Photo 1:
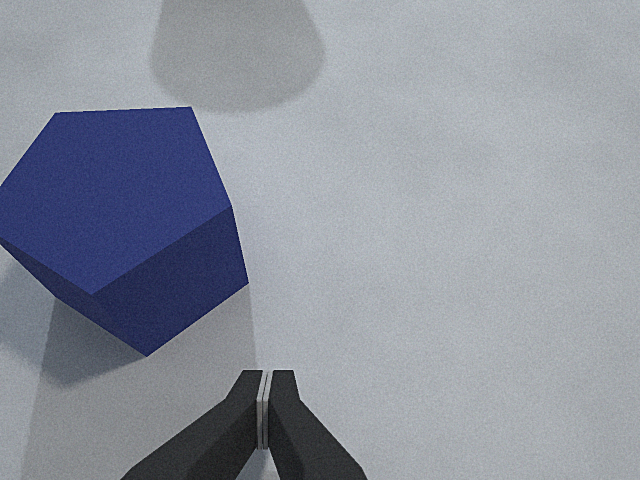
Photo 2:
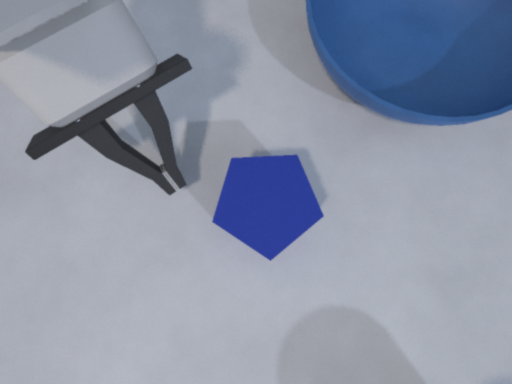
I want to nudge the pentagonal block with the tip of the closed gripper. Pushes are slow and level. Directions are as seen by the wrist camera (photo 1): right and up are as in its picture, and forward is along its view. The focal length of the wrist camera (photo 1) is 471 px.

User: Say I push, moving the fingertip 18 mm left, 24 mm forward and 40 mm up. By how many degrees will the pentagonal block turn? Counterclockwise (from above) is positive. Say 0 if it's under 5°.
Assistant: 24

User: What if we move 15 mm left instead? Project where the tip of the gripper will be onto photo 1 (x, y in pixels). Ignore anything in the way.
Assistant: [213, 392]

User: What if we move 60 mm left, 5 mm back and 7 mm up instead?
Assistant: [29, 372]
